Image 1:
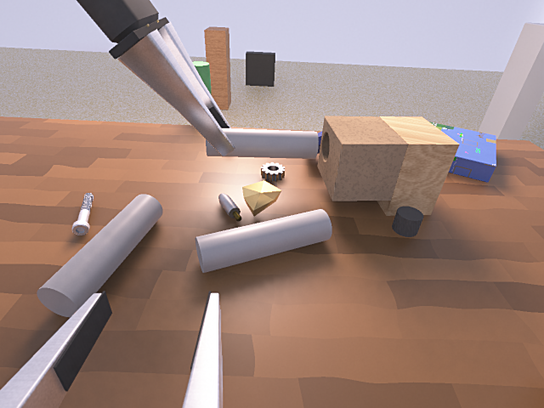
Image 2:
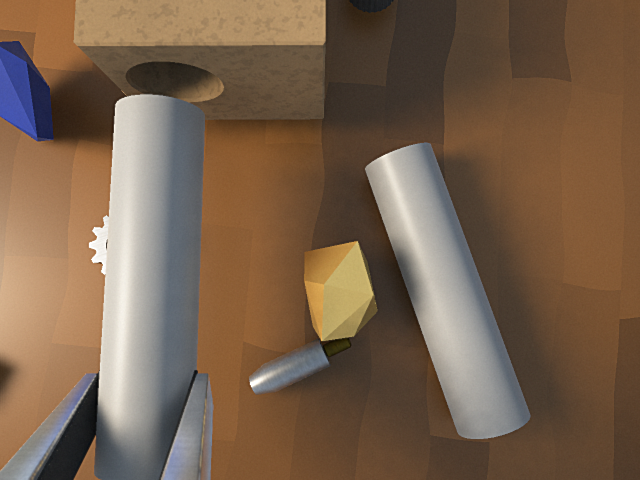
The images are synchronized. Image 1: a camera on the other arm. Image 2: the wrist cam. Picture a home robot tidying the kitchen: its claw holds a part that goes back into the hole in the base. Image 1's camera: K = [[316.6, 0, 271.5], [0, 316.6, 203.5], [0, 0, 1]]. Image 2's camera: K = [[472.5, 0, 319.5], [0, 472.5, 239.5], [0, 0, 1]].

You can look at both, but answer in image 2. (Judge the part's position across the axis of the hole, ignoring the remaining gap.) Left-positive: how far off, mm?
4 mm

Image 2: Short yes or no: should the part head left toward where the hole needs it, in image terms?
No

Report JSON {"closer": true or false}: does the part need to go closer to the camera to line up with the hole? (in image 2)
{"closer": true}

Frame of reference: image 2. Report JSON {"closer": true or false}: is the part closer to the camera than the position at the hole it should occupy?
{"closer": false}
